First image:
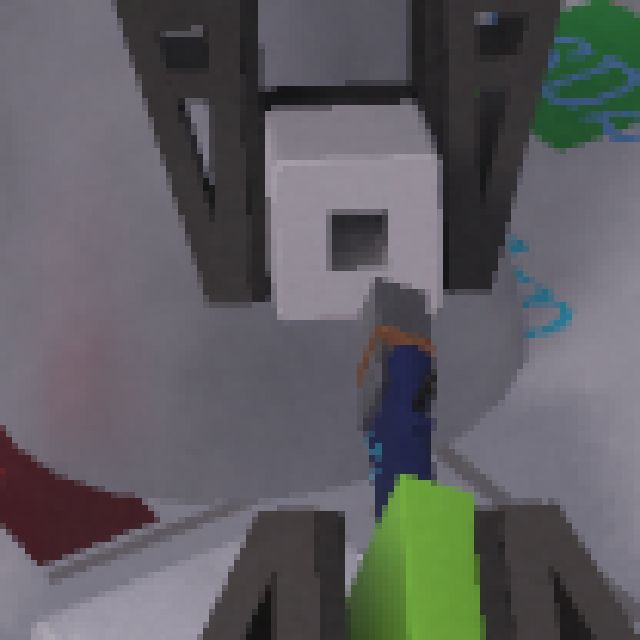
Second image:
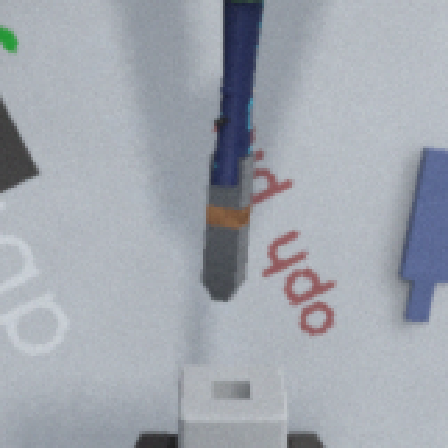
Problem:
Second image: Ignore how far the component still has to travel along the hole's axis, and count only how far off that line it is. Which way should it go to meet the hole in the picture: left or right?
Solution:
Right
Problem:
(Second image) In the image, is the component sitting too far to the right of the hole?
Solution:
No
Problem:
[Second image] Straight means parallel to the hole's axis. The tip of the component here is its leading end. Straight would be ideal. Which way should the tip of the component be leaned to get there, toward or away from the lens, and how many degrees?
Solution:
Away from the lens, 10°
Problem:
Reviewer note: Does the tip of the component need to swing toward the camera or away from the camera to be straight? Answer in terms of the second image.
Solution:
The tip needs to swing 10° away from the camera.
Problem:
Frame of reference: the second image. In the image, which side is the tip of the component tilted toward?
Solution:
Left
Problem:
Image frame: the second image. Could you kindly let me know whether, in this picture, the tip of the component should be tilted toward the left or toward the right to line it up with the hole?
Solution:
The tip should be tilted toward the right.
